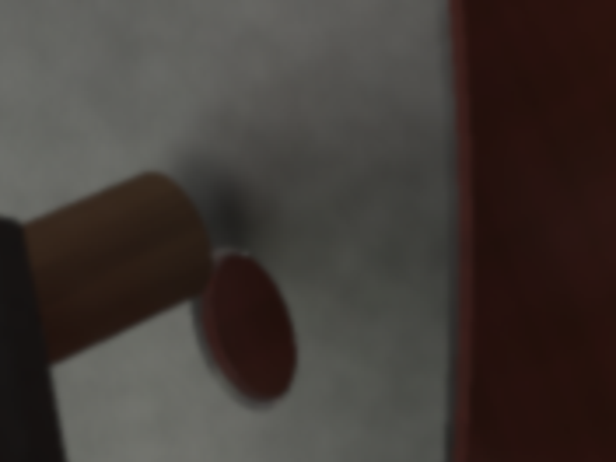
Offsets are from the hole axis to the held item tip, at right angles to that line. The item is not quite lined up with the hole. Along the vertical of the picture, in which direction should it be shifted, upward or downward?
Downward

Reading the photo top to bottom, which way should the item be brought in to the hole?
Toward the bottom

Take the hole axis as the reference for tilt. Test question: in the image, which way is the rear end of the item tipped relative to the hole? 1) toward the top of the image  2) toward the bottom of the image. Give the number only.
2

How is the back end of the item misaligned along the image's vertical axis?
Tilted down

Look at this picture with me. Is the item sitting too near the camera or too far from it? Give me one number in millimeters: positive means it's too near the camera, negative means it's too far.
-2.0 mm
